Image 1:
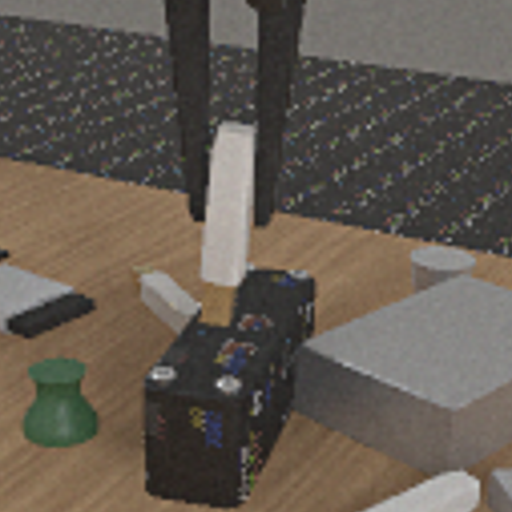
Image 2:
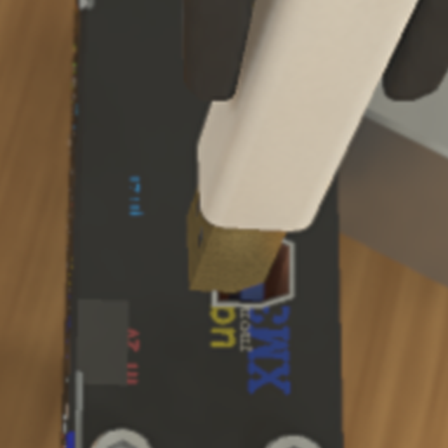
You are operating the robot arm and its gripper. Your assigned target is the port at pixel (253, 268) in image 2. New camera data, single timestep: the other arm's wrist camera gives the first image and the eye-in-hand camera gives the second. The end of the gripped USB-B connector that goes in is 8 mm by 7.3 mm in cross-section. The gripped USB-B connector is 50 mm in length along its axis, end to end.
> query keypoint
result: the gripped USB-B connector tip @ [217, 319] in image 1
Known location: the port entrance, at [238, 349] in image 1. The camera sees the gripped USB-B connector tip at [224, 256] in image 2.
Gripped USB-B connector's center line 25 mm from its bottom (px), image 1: [227, 229]
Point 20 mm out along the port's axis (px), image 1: [239, 280]
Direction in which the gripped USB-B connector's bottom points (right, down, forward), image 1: [-0.12, 0.84, 0.52]
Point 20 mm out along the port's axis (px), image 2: [284, 150]
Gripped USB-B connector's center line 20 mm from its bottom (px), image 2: [276, 128]
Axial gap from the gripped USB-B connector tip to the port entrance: 10.5 mm
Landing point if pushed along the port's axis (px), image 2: [211, 313]
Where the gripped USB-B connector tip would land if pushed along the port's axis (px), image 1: [217, 355]
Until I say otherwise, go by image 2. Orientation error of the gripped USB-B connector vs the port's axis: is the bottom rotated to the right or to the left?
Left
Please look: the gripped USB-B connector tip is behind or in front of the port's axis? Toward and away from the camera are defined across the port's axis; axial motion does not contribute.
In front
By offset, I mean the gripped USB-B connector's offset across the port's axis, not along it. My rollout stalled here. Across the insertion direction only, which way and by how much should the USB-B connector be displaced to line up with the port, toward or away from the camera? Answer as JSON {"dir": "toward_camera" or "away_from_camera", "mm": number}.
{"dir": "away_from_camera", "mm": 6.2}
